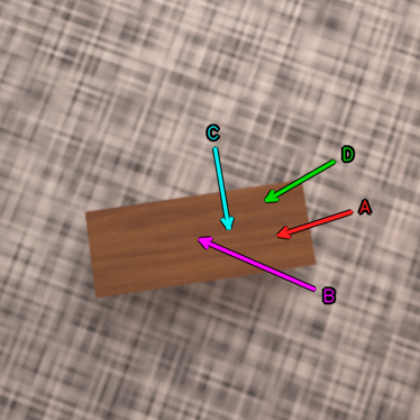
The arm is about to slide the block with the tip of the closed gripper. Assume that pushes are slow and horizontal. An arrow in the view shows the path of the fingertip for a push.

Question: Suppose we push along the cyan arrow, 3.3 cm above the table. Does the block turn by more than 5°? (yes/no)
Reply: yes
